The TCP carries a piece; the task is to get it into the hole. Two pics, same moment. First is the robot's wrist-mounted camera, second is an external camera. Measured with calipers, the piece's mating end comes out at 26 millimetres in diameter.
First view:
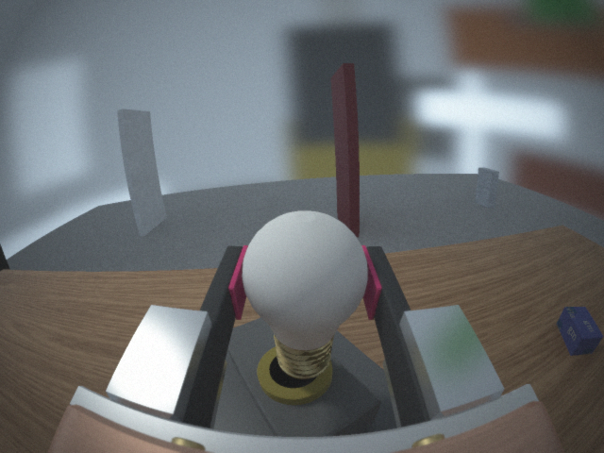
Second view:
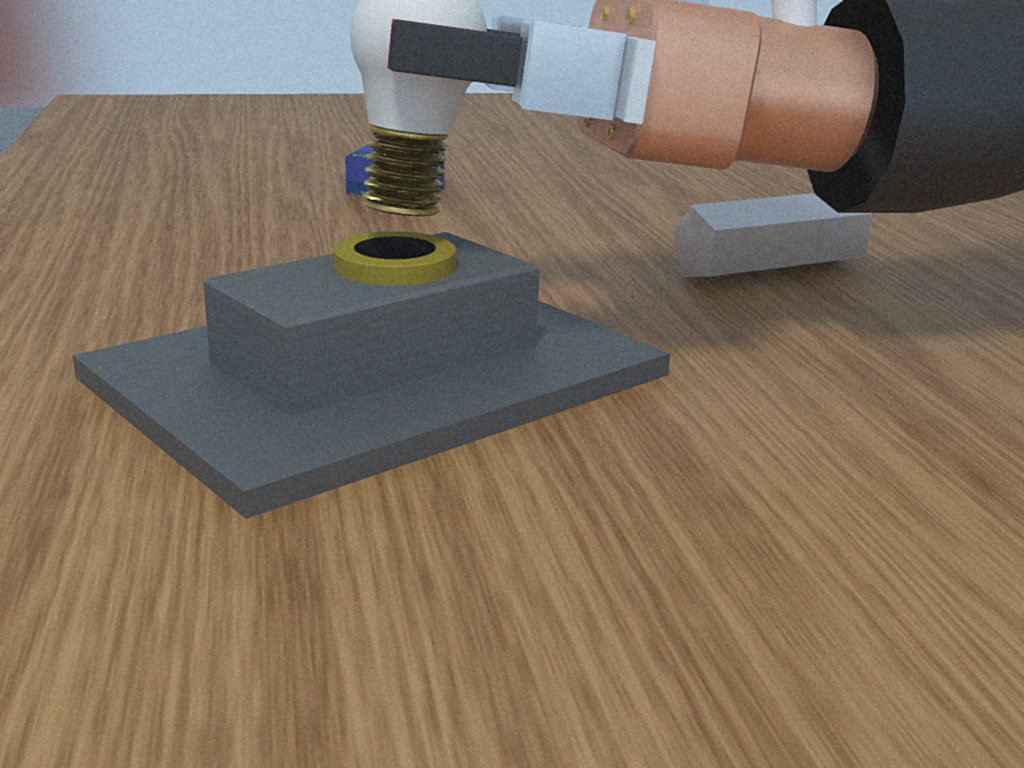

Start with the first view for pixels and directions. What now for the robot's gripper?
Swing the piece's top 3 deg left and 7 deg away from the camera, pivoting on its leading end. Move the piece 5 mm left and 3 mm away from the camera. Then push it straight in.
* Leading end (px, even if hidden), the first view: (303, 357)
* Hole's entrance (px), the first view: (294, 367)
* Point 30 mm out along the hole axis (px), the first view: (288, 328)
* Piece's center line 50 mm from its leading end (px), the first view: (304, 280)
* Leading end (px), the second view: (400, 208)
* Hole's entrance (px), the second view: (395, 247)
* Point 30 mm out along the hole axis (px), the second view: (393, 154)
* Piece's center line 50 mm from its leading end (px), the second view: (417, 48)
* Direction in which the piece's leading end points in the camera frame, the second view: [-0.14, 0.94, 0.31]
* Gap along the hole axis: 11 mm
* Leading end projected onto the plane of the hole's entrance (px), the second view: (401, 242)
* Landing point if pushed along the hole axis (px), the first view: (305, 370)
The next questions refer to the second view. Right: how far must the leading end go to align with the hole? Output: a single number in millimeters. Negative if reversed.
-2
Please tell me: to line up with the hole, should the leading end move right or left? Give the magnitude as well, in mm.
Left, 2 mm
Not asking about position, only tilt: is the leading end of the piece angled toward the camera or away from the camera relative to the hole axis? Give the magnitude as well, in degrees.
Toward, 4 deg
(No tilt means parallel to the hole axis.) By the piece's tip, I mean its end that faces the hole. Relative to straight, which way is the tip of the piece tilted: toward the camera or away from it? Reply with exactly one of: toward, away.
toward
